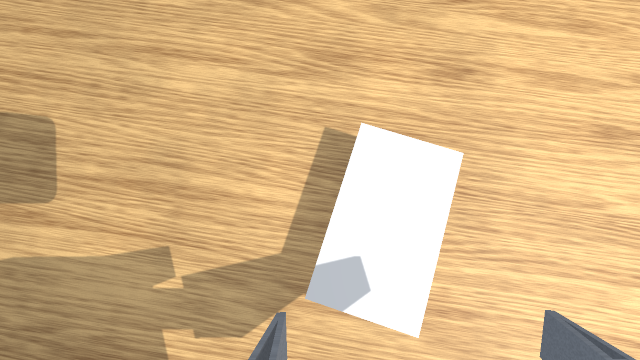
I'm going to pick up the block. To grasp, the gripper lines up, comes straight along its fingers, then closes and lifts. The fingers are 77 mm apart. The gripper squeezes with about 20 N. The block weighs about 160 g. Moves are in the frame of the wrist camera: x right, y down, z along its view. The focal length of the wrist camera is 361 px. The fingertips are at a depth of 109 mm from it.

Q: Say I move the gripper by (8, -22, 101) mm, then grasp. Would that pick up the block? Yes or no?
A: Yes
